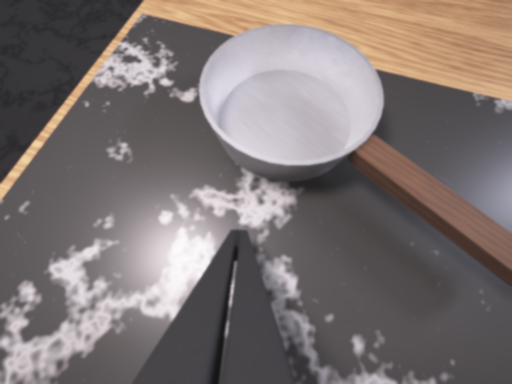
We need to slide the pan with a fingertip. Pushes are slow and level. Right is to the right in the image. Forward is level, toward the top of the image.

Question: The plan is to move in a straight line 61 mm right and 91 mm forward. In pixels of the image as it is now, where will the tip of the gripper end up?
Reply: [316, 127]

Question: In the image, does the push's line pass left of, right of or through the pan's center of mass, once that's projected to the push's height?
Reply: Right of it

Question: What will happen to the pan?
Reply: It slides, and turns counterclockwise by about 15° (seen from above).

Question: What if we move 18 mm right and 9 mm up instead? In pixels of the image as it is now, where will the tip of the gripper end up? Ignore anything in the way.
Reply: [266, 232]

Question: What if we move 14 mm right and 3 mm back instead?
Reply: [260, 239]

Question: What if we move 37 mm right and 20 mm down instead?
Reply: [289, 243]

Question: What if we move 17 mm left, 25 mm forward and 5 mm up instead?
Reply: [215, 198]

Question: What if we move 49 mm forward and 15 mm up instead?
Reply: [240, 163]

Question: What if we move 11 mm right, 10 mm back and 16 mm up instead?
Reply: [255, 245]

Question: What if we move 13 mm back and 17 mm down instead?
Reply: [239, 259]
